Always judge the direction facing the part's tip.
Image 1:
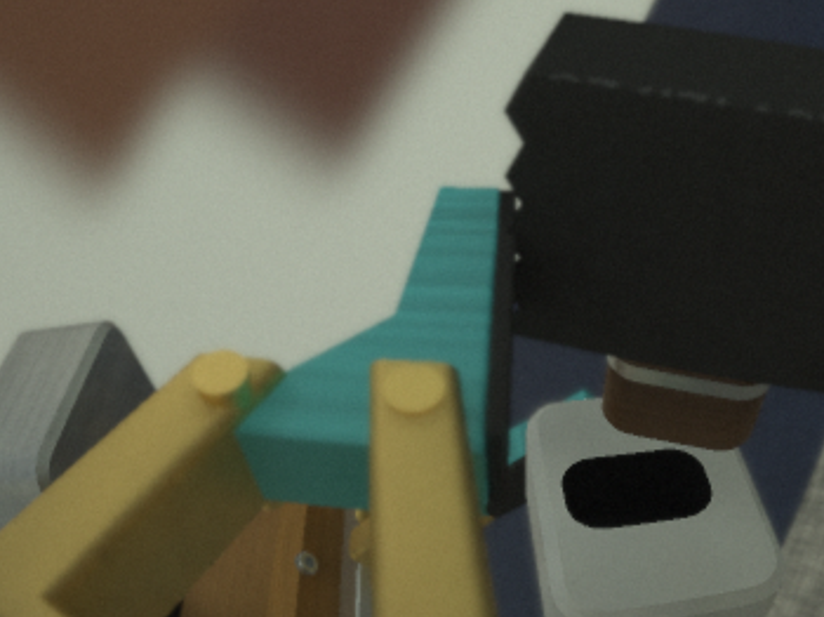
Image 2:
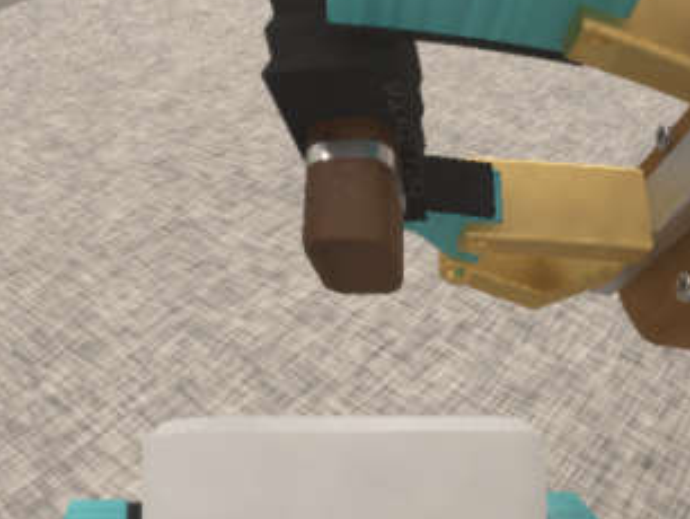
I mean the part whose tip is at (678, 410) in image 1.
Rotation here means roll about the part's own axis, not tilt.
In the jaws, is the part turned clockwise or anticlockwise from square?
anticlockwise

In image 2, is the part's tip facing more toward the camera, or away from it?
toward

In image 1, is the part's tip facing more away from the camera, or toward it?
away
